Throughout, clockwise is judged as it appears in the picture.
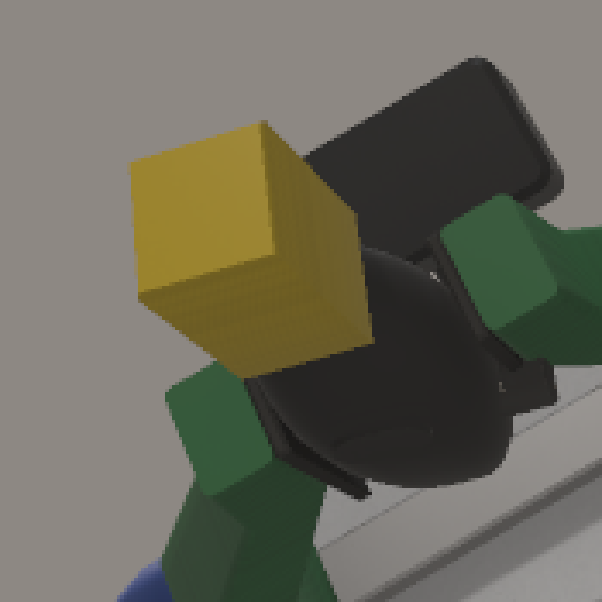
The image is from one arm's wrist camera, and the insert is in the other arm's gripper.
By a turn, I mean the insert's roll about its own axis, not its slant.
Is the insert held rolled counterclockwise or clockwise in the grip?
Clockwise

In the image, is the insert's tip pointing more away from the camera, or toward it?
Toward

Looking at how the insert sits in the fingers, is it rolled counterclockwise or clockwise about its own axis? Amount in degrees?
Clockwise, 15.6°
